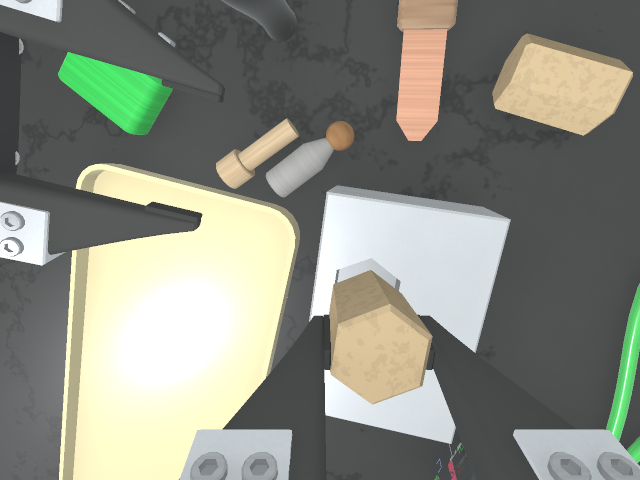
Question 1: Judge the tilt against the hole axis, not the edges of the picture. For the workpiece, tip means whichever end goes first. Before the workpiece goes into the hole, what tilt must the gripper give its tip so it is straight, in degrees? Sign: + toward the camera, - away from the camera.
+4°
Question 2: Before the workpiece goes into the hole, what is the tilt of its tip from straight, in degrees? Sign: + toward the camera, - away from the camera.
-4°
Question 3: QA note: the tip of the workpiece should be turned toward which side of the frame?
Right
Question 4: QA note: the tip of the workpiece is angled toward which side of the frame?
Left
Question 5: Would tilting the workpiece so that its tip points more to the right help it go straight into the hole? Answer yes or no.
yes
